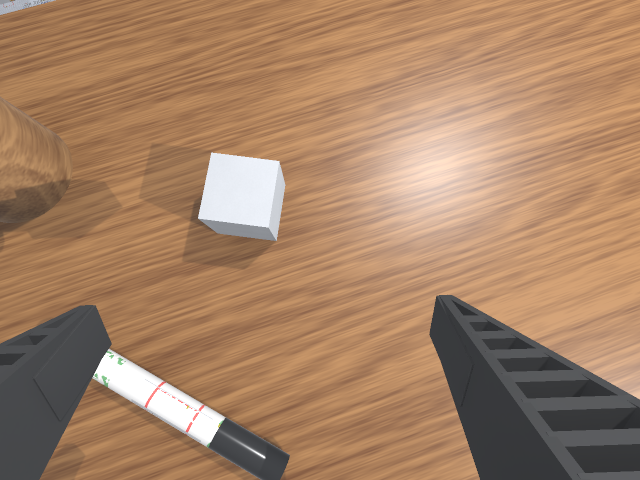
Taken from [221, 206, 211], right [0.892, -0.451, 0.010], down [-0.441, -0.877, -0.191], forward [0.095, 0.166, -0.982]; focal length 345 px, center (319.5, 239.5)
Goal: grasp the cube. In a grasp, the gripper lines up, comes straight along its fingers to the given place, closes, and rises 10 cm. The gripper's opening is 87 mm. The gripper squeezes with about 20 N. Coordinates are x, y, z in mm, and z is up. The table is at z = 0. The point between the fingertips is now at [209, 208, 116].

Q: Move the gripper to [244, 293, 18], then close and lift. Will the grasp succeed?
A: Yes

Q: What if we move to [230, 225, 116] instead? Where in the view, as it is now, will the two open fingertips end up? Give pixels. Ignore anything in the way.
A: [156, 235] and [467, 227]

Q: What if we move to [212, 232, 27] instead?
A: [196, 273] and [360, 268]

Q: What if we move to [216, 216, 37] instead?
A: [209, 295] and [384, 290]

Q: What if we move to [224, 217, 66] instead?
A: [204, 283] and [413, 277]

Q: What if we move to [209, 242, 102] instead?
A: [95, 227] and [365, 220]

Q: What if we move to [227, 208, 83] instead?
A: [206, 297] and [444, 290]

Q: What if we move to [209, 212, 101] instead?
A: [129, 311] and [410, 303]

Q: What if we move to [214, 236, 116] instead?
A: [88, 226] and [399, 218]
